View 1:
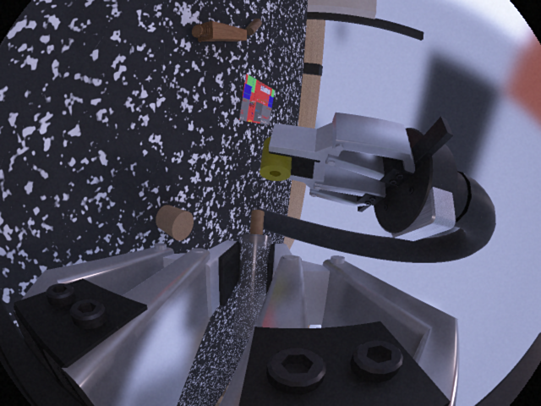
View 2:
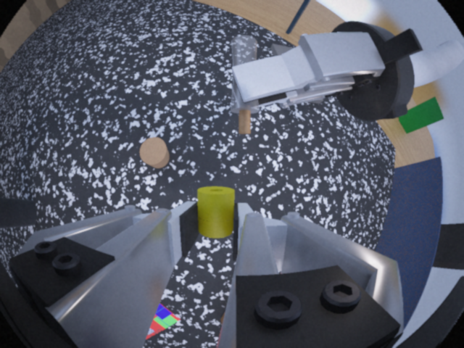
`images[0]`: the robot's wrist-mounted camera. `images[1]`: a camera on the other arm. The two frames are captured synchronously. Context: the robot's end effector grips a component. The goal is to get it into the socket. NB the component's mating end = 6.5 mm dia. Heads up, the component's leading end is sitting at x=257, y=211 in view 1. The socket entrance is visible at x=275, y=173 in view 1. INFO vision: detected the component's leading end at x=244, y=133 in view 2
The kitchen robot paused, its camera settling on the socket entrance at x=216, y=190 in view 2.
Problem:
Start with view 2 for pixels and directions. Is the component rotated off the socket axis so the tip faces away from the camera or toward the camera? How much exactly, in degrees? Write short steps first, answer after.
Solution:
If it were straight, the component would be seen about 97° from end-on
It's seen about 95° from end-on
Its tail end leans 97 - 95 = 2° toward the camera, so its tip points away from the camera
Final answer: away, 2 degrees
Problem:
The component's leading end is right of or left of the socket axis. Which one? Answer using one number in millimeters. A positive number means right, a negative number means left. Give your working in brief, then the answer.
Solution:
Tip at x=244, y=133, socket at x=216, y=190
Gap along the axis ≈ 31.5 mm
Pushed straight in, it lands at x=242, y=188
Its miss has a component of 26.5 px right
Scale that way ≈ 1.79 px/mm
Offset = 26.5 / 1.79 = 14.8 mm
Final answer: 14.8
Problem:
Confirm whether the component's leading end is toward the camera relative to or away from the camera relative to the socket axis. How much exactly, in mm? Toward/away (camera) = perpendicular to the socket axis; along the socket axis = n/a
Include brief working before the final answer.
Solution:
View 2: tip at x=244, y=133, socket at x=216, y=190
View 1: tip at x=257, y=211, socket at x=275, y=173
Let g be the gap along the axis, d the offset away from view 2's camera, and s the offset to the right in view 2
s ≈ 14.9 mm
In view 2 it looks 31.9 mm out along the axis: 0.98 g + 0.21 d - 0.02 s = 31.9
In view 1 it looks -6.9 mm across the axis (right is positive): -1.0 d - 0.03 s = -6.9
Solving: g = 31.5 mm, d = 6.5 mm
Final answer: away, 6.5 mm
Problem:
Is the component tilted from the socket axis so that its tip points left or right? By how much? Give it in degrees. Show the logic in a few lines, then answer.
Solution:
Tip at x=244, y=133
50 mm back along its center line: x=244, y=56
If it were straight, that would be at x=246, y=58
The difference has a component of 1.9 px left
At about 1.61 px/mm, that's 1.9 / 1.61 = 1.2 mm
Its tail end leans asin(1.2 / 50) = 1° that way, so its tip points right
Final answer: right, 1 degree
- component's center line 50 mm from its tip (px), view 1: x=251, y=311
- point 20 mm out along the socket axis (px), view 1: x=272, y=202
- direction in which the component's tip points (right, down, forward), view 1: [0.05, -0.94, 0.34]
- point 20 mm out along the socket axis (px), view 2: x=216, y=152
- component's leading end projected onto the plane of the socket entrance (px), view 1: x=264, y=160
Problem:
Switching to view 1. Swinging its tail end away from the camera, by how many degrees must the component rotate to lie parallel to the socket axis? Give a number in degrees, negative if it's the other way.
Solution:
-1
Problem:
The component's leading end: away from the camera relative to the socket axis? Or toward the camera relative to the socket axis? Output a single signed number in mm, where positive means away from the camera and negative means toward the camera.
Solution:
-14.4
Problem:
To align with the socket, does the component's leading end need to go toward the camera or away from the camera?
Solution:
away
